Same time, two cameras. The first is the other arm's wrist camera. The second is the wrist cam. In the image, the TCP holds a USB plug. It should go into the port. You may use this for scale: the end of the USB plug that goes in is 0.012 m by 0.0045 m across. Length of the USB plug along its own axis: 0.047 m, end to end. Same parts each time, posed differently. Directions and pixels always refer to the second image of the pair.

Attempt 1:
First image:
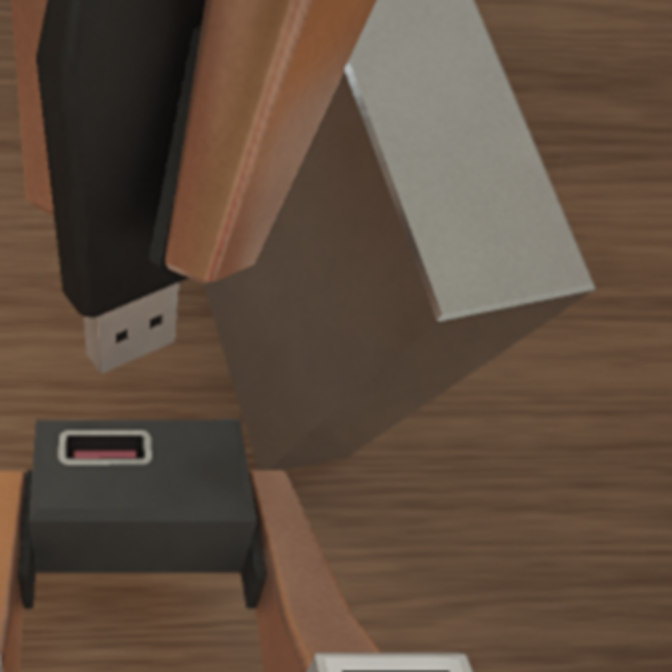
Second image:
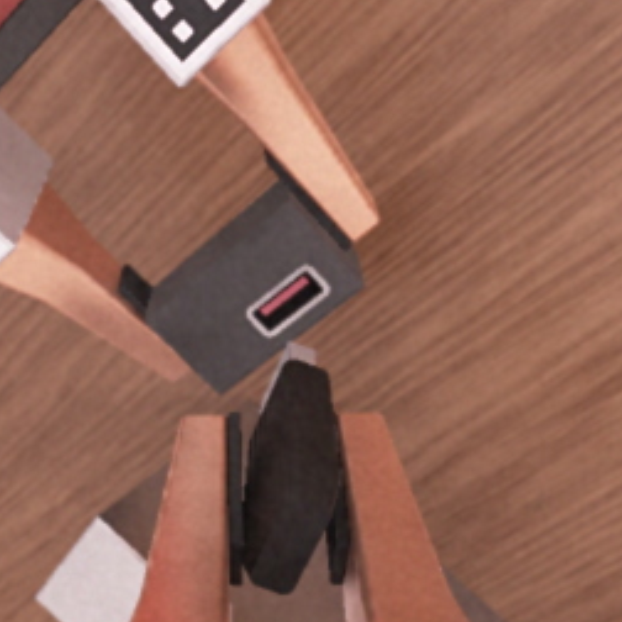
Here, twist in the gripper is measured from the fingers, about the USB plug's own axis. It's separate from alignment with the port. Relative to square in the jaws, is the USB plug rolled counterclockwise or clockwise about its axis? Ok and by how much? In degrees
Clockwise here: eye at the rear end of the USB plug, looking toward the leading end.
21.1 degrees clockwise
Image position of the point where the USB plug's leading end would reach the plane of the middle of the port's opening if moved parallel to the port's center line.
(285,328)

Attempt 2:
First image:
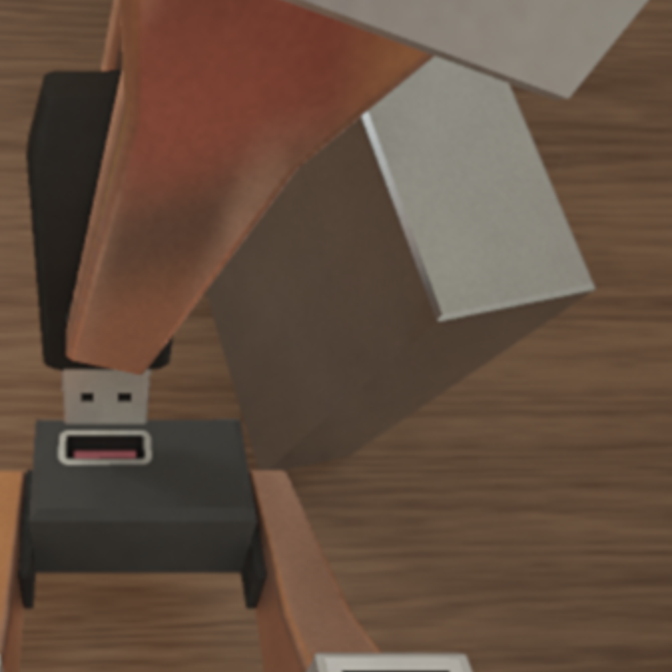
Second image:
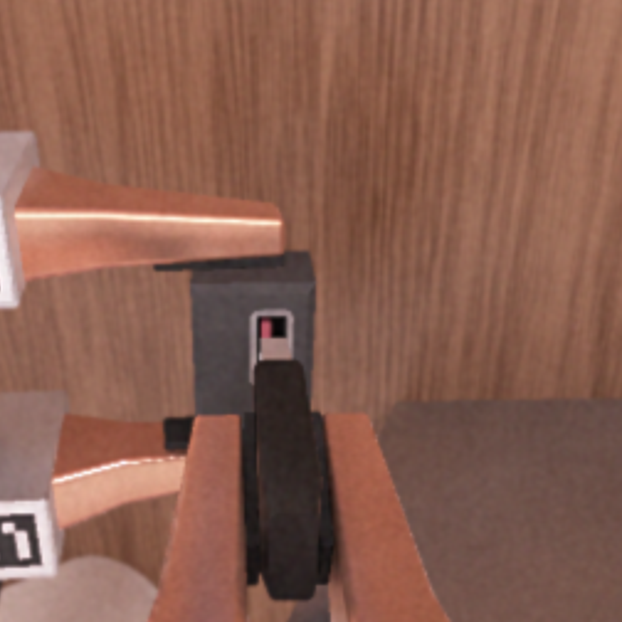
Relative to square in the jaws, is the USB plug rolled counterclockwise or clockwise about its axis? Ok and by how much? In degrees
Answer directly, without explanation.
0.0 degrees
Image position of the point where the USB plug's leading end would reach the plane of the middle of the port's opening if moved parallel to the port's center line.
(271,350)

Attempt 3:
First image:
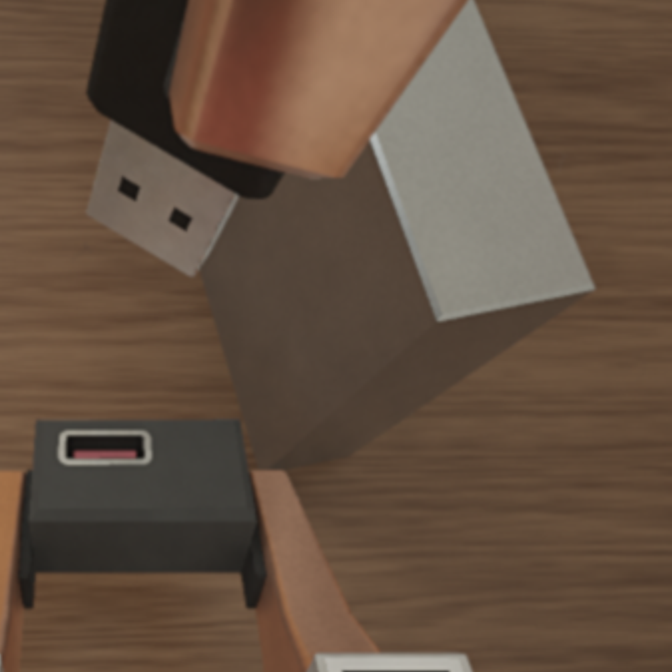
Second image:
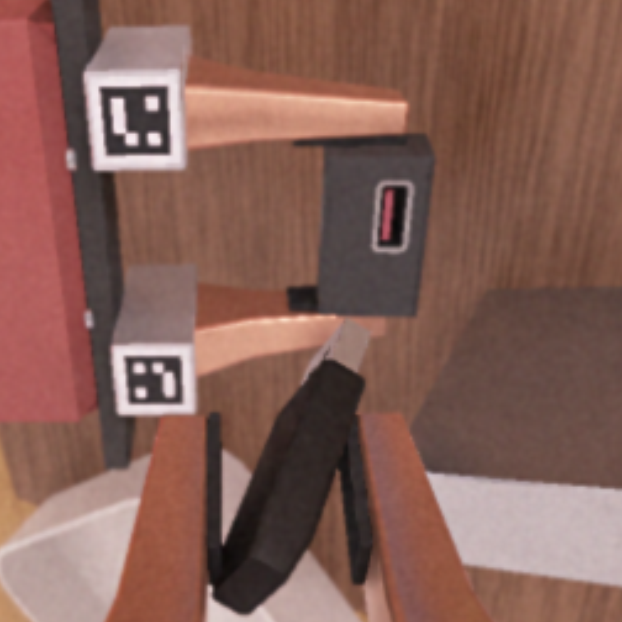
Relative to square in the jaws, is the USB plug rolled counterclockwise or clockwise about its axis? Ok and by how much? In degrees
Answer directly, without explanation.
25.2 degrees clockwise
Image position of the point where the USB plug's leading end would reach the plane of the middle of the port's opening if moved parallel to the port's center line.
(330,235)

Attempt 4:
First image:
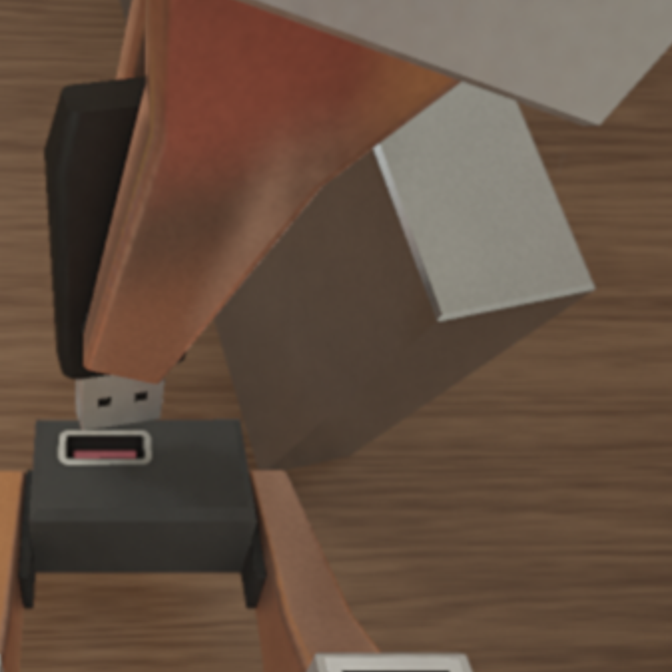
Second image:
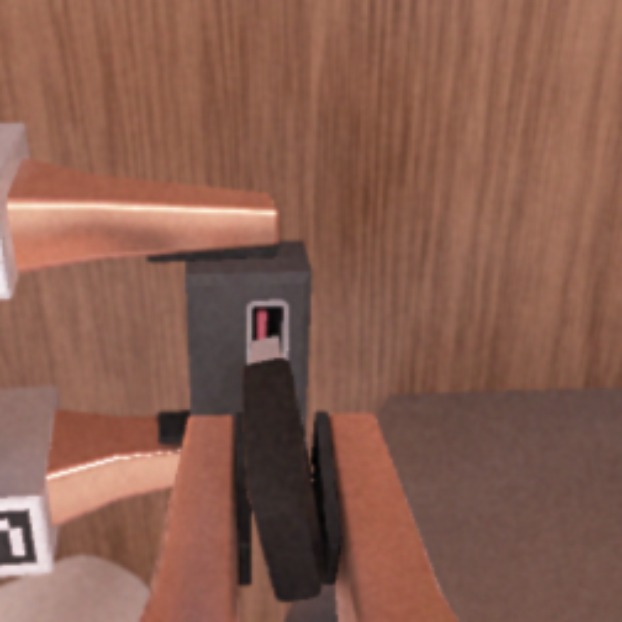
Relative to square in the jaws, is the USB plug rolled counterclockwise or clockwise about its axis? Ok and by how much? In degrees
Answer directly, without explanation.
11.7 degrees counterclockwise
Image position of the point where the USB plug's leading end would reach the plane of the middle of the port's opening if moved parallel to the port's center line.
(268,351)
